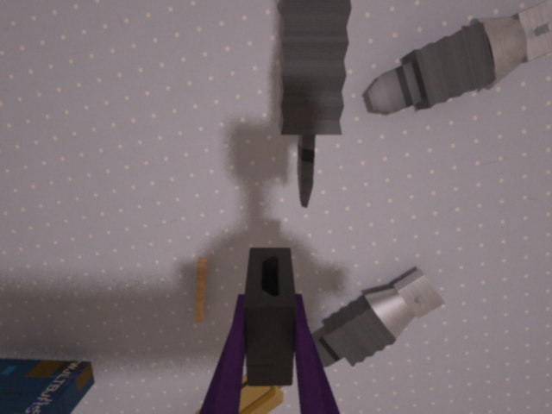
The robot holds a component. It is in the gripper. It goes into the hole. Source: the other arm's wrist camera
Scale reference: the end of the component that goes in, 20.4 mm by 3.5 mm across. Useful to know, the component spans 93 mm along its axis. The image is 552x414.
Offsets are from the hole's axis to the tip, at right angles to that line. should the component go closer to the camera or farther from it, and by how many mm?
closer to the camera, 6.4 mm
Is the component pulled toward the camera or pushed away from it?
pushed
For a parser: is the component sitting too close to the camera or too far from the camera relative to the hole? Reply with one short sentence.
It is too far from the camera.
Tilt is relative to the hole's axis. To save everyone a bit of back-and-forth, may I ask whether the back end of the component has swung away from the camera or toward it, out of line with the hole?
Away
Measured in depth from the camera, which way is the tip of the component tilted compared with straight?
Toward the camera
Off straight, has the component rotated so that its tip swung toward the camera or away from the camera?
Toward the camera
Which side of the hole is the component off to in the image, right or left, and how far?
Right, 10.6 mm
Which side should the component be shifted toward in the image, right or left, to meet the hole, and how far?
Left, 10.6 mm
